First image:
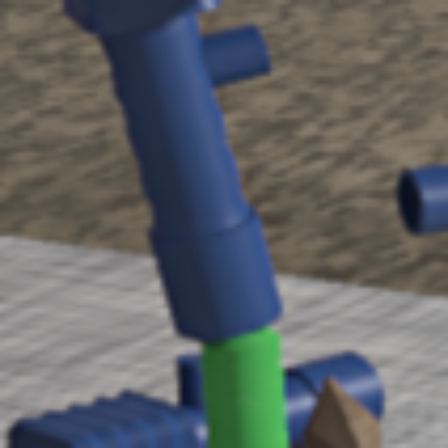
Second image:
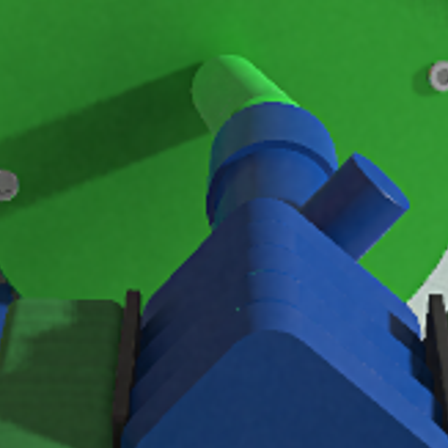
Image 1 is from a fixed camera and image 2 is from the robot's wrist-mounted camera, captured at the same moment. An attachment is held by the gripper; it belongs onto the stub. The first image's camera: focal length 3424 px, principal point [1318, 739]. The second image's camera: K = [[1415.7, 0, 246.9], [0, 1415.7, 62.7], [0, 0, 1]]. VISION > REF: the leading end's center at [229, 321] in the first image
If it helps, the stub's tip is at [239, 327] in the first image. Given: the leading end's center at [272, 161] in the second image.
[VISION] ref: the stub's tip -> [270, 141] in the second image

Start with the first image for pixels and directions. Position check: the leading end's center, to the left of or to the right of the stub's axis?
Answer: left
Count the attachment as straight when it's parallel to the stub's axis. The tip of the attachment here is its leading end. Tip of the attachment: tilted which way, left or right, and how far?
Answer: 11° to the right
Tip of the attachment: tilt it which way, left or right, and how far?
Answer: 11° to the left
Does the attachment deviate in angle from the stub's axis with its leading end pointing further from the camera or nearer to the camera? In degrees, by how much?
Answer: 3° further
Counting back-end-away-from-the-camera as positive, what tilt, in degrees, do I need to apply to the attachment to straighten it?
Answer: 3 degrees
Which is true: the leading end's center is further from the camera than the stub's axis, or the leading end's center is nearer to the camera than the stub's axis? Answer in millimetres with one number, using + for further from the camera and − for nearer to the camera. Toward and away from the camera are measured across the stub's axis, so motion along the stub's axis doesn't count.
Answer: -2.3
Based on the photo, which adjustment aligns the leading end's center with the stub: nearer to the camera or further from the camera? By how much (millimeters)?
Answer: 2.3 mm further
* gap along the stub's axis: 1.9 mm
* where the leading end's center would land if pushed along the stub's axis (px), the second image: [271, 159]
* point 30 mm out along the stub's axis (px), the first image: [227, 163]
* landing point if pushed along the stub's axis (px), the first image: [230, 331]
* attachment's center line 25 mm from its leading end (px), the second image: [276, 221]
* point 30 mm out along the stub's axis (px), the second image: [302, 179]
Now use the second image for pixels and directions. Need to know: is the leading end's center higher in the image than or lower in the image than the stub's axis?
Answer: lower
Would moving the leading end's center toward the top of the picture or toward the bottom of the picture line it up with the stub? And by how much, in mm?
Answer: 2.7 mm up
